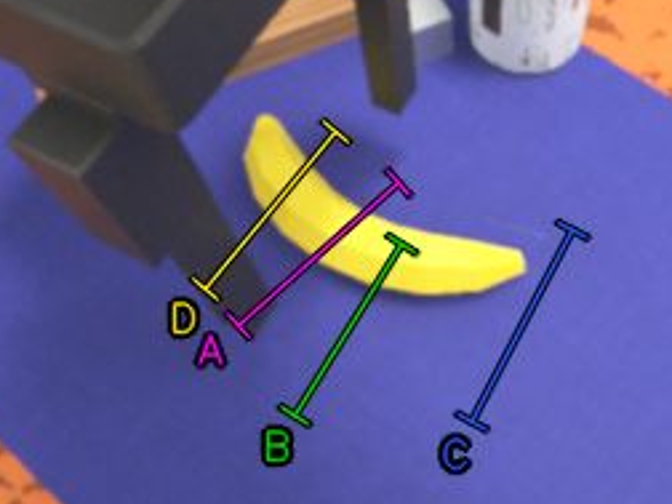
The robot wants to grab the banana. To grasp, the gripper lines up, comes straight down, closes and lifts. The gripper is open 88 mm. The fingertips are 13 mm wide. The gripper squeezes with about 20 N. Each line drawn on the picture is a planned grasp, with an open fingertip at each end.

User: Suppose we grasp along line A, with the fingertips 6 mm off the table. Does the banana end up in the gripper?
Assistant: Yes
